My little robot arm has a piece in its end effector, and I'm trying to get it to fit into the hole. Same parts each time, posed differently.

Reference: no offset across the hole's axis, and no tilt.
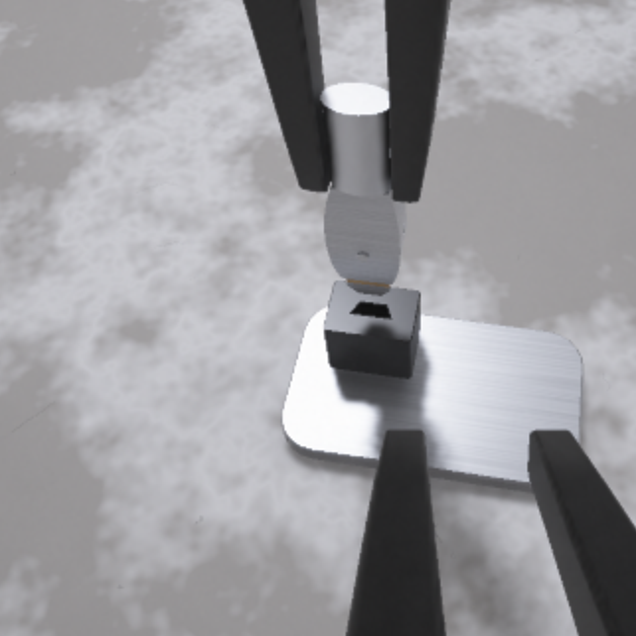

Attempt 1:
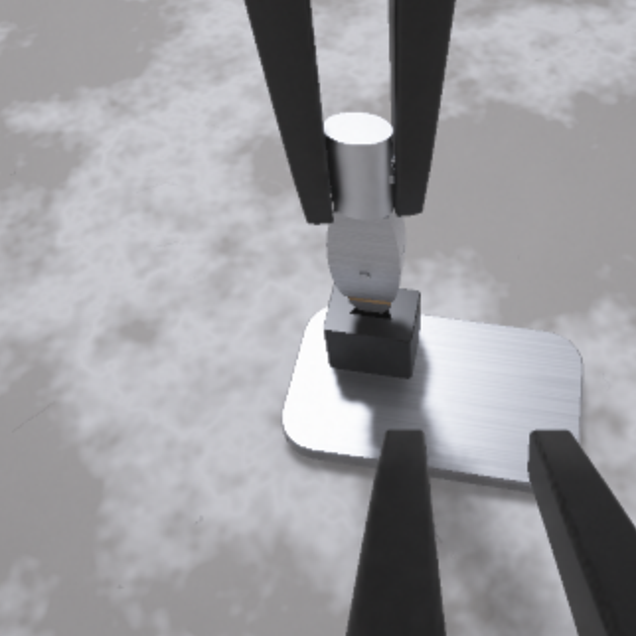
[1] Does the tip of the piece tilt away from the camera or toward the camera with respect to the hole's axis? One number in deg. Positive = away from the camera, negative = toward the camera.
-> 0
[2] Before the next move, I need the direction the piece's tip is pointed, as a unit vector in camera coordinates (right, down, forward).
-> [0.02, 0.58, 0.81]
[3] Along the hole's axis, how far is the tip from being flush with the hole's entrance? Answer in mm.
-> 0.9 mm

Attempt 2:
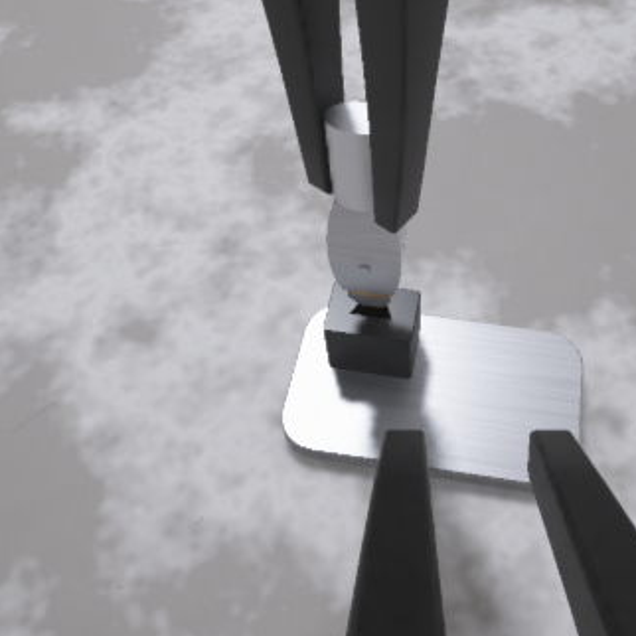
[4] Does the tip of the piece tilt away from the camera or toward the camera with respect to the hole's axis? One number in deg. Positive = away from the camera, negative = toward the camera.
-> 0
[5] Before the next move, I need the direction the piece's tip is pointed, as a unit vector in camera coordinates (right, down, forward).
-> [0.02, 0.59, 0.81]
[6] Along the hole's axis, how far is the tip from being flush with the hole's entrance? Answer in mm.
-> 4.1 mm

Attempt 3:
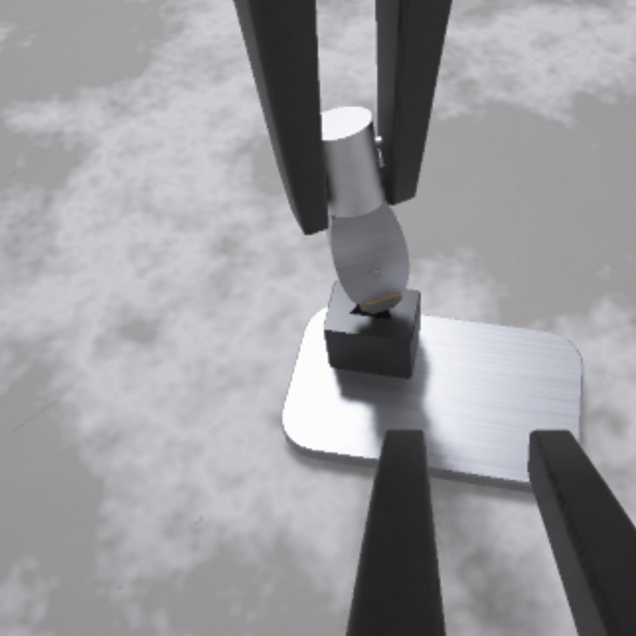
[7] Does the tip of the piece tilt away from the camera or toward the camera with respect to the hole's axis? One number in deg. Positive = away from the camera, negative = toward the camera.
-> -2
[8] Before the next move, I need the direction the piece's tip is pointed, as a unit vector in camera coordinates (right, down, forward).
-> [0.13, 0.60, 0.79]
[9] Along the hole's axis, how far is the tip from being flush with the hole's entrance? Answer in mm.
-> 2.0 mm

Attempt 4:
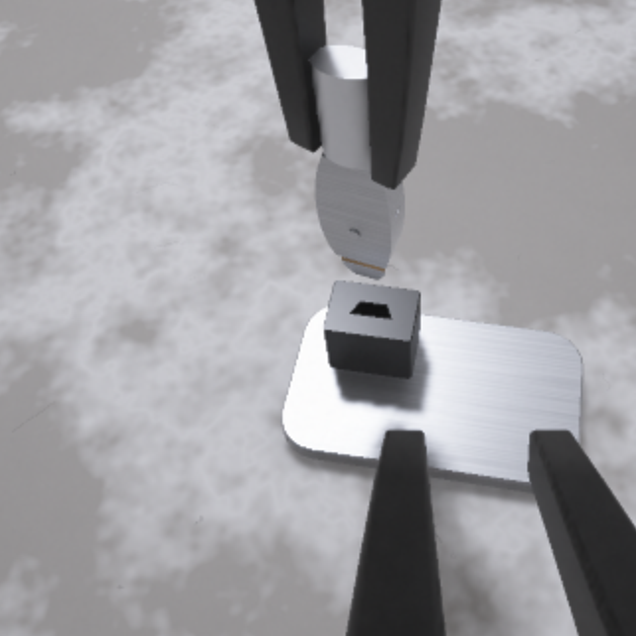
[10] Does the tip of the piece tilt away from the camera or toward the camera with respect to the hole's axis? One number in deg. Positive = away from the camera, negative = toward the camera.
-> -1
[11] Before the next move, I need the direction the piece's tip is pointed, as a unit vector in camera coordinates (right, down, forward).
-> [0.04, 0.59, 0.80]
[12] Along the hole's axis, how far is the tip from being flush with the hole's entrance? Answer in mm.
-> 20.7 mm

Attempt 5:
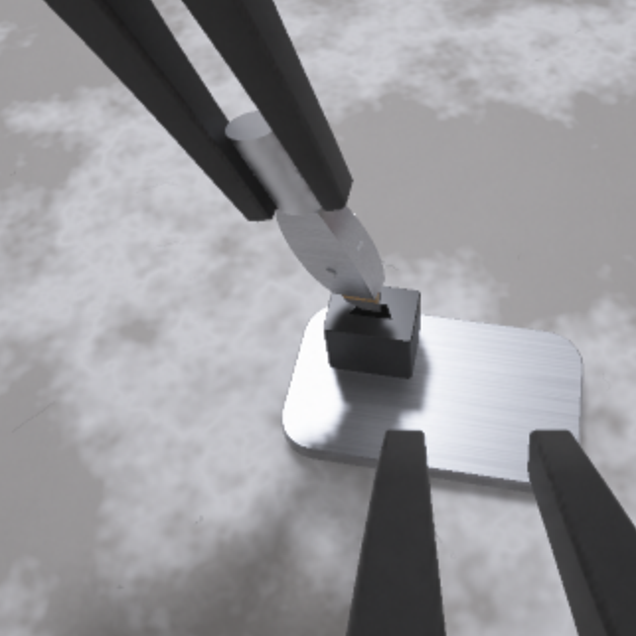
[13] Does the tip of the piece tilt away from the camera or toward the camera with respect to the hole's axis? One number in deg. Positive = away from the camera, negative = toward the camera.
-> -7
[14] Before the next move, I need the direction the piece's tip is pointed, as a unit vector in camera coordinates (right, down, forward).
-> [0.37, 0.61, 0.70]
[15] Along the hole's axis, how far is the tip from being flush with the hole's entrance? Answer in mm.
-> 1.4 mm

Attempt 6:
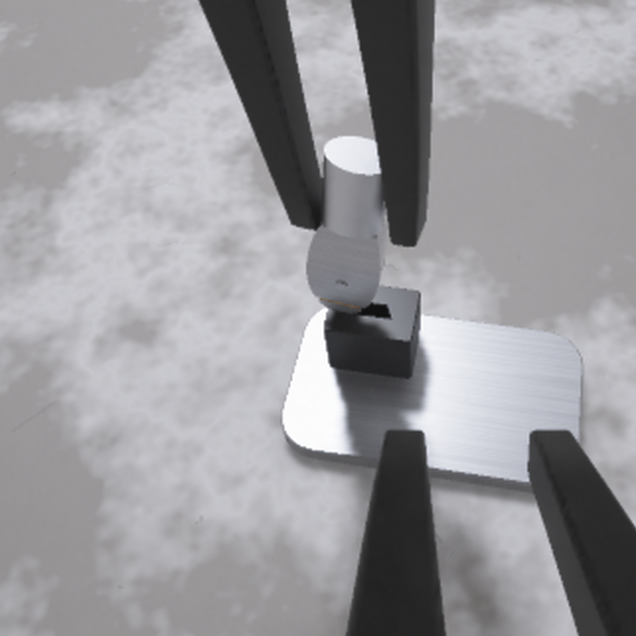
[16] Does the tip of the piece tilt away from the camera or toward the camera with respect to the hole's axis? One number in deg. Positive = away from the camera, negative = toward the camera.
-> +7
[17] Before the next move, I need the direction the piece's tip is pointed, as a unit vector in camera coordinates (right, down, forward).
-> [-0.11, 0.49, 0.86]
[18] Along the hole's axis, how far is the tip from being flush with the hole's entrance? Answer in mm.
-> 0.7 mm
